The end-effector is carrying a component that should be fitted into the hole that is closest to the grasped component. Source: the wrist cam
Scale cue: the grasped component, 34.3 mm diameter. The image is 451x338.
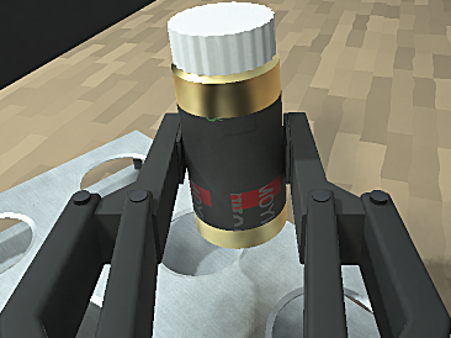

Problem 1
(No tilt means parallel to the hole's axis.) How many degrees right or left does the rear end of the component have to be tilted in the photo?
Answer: 2° right.

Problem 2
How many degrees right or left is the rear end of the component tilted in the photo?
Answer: 2° left.

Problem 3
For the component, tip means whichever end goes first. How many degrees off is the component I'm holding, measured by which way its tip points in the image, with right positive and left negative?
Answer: 2°

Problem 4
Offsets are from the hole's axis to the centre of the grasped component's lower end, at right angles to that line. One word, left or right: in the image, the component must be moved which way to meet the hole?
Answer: left

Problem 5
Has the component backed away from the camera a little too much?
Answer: No

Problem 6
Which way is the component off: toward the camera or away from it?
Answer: Toward the camera, 10.8 mm.
